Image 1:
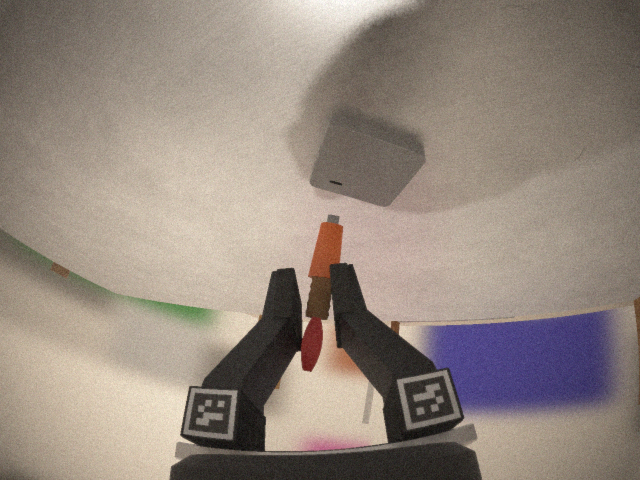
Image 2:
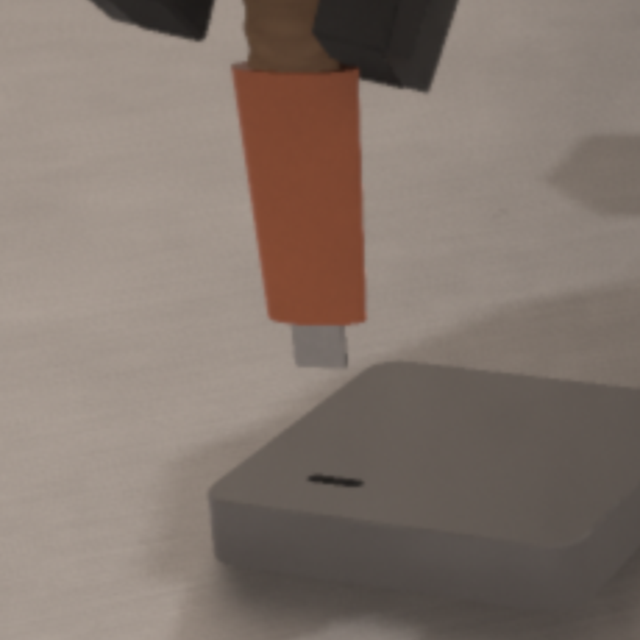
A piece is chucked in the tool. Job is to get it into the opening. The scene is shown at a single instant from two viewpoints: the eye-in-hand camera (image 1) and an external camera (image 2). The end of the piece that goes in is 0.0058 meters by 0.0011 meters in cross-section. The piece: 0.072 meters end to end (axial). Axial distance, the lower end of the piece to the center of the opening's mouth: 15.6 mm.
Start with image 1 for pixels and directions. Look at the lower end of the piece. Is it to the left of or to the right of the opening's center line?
Right

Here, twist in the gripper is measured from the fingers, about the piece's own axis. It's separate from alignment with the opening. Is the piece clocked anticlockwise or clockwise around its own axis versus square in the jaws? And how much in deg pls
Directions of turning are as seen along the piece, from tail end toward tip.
Clockwise, 7°

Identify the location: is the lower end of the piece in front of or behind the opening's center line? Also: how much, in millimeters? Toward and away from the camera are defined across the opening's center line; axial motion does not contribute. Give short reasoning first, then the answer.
Image 1: tip at [333, 215], opening at [336, 182]
Image 2: tip at [321, 366], opening at [335, 480]
Let g be the gap along the axis, d the offset away from image 1's camera, and s the offset to the right in image 1
s ≈ 1.5 mm
In image 1 it looks 15.6 mm out along the axis: 0.78 g + 0.62 d = 15.6
In image 2 it looks 12.1 mm out along the axis: 0.92 g - 0.37 d - 0.13 s = 12.1
Solving: g = 15.6 mm, d = 5.5 mm
So: Behind, 5.5 mm

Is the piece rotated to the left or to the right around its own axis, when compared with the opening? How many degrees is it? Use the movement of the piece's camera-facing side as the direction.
Left, 10°

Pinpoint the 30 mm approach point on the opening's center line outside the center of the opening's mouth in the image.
[326, 236]

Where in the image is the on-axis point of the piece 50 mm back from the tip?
[316, 319]

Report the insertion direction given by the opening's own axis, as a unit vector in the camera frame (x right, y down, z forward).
[0.16, -0.88, 0.44]

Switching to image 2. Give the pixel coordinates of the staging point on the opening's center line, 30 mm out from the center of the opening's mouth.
[311, 218]

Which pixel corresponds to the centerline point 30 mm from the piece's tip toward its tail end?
[296, 87]

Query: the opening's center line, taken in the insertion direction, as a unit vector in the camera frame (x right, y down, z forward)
[0.02, 0.92, 0.39]

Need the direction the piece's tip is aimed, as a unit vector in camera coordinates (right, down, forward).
[0.02, 0.92, 0.39]

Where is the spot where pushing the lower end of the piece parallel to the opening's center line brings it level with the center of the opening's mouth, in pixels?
[333, 502]

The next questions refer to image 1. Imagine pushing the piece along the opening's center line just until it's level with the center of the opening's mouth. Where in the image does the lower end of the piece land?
[337, 189]
